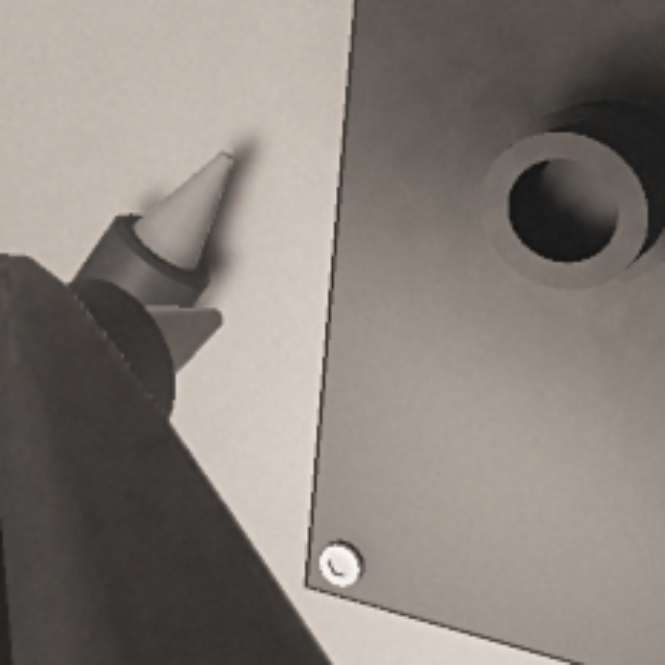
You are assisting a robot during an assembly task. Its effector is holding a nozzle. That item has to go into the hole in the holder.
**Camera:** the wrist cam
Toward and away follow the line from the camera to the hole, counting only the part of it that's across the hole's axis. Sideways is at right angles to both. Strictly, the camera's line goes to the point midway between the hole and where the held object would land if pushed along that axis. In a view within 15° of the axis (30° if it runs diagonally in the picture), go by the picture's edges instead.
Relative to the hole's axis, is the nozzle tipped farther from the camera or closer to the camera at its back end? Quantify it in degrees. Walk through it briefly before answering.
If it were straight, the nozzle would be seen about 22° from end-on
It's seen about 40° from end-on
Its back end leans 40 - 22 = 18° farther from the camera, so its leading end points closer to the camera
Final answer: 18° farther
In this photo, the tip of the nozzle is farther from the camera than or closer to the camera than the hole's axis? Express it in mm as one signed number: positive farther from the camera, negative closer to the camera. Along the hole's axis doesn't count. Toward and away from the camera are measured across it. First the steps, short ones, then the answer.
Leading end at (214, 318), hole at (561, 210)
Gap along the axis ≈ 32.5 mm
Pushed straight in, it lands at (306, 278)
Its miss has a component of 256.6 px farther from the camera
Scale that way ≈ 8.23 px/mm
Offset = 256.6 / 8.23 = 31.2 mm
Final answer: 31.2
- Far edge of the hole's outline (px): (514, 232)
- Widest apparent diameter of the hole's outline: 113 px
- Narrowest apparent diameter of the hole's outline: 101 px
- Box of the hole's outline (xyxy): [507, 158, 618, 262]
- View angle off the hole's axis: 12°
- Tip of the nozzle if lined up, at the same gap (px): (502, 242)
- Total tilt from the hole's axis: 17°
